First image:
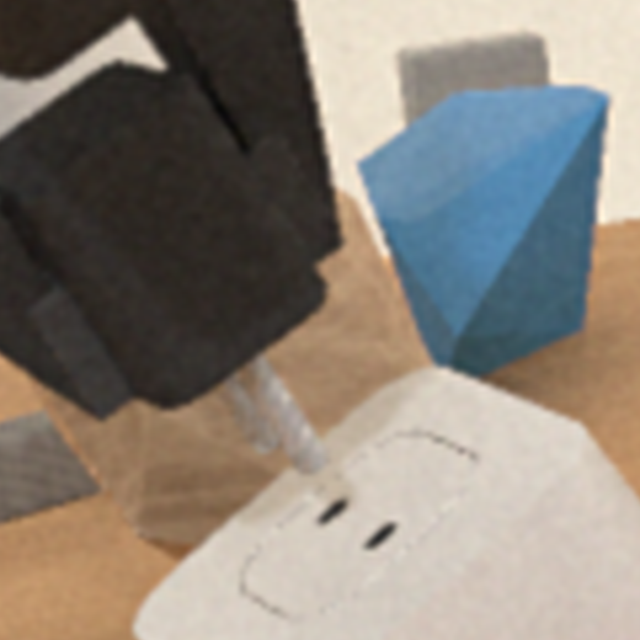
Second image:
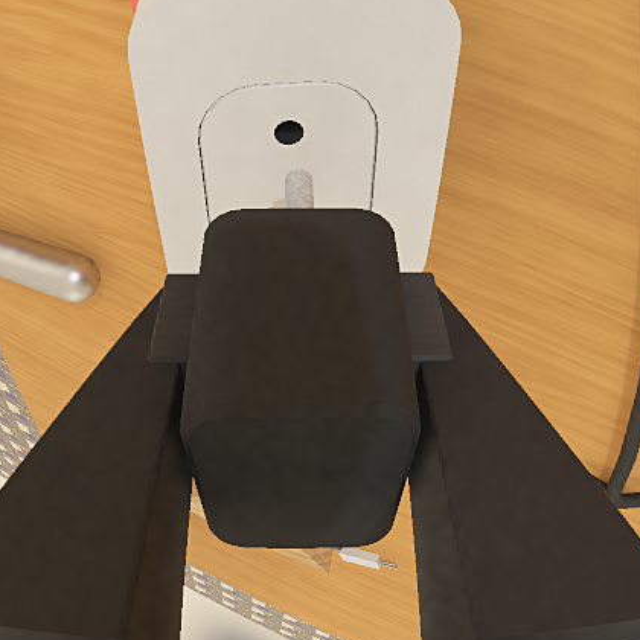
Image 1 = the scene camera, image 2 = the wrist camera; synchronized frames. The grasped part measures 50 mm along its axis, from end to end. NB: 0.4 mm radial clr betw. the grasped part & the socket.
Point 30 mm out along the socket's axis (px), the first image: (208, 342)
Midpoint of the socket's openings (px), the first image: (356, 523)
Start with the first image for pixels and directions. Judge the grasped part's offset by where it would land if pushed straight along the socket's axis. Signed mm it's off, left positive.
0.7 mm
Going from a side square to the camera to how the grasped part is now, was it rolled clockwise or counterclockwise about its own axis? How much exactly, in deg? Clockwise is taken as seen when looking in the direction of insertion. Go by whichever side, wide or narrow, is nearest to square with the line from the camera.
Counterclockwise, 9 degrees
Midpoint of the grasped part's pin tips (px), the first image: (293, 456)
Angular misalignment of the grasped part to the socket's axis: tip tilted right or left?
Left
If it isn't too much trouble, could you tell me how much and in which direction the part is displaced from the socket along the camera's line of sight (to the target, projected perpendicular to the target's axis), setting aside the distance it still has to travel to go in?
0.8 mm away from the camera
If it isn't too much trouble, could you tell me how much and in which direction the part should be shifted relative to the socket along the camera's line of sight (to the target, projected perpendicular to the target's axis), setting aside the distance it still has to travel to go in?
0.8 mm toward the camera
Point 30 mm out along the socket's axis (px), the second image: (306, 299)
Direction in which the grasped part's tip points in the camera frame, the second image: [0.01, -0.76, 0.65]
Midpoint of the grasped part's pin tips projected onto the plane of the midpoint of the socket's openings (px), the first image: (350, 525)
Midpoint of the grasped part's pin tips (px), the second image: (299, 222)
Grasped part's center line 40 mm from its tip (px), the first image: (114, 189)
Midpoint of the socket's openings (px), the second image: (289, 176)
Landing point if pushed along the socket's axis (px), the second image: (293, 180)
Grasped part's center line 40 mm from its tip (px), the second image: (300, 429)
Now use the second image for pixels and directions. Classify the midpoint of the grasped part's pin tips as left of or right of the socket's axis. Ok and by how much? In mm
Right, 0.5 mm
